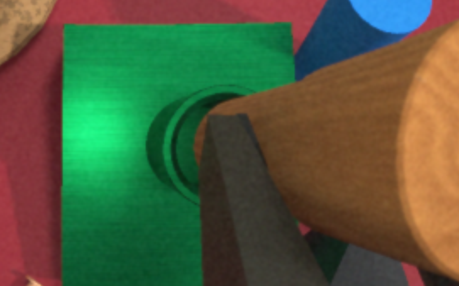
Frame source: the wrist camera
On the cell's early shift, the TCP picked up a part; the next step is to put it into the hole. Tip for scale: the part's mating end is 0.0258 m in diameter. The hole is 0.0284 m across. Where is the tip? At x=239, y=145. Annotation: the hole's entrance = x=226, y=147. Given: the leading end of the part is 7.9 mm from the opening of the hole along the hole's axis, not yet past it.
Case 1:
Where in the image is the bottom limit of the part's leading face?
x=239, y=184
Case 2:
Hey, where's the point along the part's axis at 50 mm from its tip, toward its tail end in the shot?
x=300, y=148
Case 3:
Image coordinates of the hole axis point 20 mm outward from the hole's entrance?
x=243, y=149
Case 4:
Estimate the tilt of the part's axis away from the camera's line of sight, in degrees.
14°
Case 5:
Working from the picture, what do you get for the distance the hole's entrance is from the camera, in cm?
17.6 cm
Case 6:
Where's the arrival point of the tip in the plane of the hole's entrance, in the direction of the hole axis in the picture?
x=232, y=145
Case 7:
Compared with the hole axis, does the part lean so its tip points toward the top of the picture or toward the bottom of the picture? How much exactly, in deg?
0°
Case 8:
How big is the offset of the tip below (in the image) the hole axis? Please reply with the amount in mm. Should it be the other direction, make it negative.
-1
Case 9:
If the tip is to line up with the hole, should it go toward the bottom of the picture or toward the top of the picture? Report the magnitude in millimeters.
Down, 1 mm
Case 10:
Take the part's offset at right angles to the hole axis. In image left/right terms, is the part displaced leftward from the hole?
No
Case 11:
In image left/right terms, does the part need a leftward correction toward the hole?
Yes
